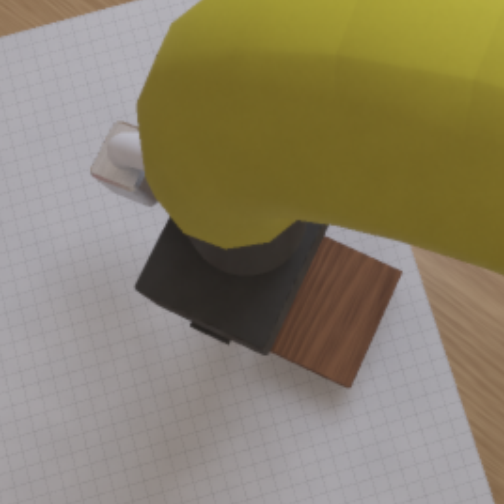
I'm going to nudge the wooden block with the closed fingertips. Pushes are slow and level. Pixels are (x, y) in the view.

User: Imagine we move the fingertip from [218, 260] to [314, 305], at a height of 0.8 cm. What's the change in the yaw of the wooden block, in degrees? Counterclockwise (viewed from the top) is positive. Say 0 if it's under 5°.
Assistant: 0
